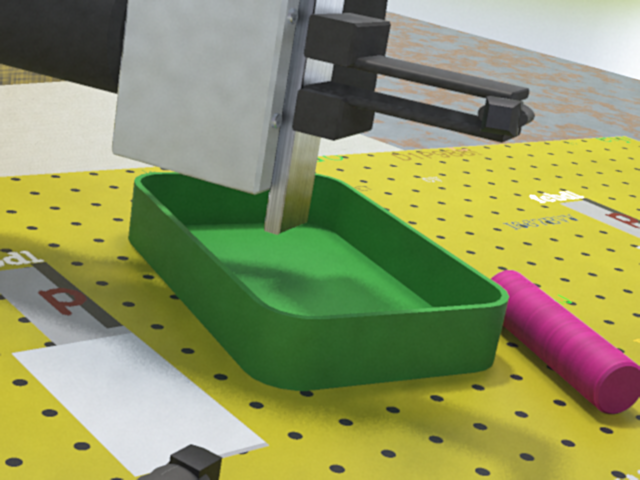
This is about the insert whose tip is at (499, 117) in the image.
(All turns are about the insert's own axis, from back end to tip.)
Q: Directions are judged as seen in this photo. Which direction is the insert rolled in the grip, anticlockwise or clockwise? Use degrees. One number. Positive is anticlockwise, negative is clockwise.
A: 2
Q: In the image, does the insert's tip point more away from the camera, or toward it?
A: Toward
